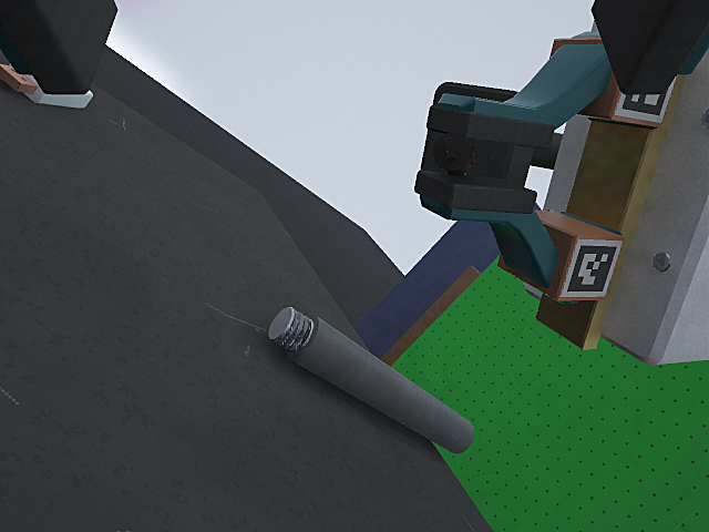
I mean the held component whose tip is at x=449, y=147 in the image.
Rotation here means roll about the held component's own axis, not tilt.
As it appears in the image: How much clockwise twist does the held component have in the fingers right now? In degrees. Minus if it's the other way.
-18
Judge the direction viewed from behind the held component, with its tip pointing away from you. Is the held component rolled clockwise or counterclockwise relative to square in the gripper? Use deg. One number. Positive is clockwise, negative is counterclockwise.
+18
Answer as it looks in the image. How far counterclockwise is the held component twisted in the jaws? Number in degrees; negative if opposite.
+18
